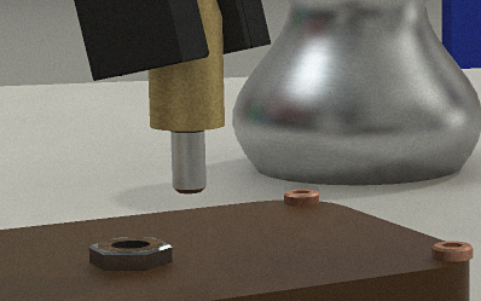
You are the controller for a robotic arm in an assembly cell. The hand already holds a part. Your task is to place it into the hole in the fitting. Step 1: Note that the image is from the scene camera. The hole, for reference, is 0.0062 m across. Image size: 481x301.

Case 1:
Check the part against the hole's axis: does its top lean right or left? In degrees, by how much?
0.0°
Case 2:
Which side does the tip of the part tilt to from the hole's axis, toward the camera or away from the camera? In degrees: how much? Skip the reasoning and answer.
0.0°
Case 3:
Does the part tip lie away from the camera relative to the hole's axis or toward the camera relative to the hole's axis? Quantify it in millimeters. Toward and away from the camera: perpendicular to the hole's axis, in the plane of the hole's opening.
Away, 3.1 mm
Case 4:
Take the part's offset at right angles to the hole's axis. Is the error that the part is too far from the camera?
Yes
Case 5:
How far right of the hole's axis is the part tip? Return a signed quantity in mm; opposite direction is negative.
9.8
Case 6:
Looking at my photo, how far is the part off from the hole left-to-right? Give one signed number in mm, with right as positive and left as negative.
+9.8 mm
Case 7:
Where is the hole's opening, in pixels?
[130, 244]
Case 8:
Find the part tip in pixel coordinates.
[189, 191]
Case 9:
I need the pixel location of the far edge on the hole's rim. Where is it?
[130, 240]
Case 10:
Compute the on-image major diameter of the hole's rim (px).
39 px
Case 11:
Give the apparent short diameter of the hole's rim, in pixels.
8 px
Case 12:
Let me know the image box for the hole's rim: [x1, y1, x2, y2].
[110, 240, 149, 248]
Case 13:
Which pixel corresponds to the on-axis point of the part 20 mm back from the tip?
[186, 70]
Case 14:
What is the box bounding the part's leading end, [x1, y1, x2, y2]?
[177, 189, 201, 193]
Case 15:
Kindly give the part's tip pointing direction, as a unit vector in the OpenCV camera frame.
[-0.01, 0.98, 0.19]
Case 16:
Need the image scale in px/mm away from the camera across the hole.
1.3
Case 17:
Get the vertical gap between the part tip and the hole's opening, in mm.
7.9 mm
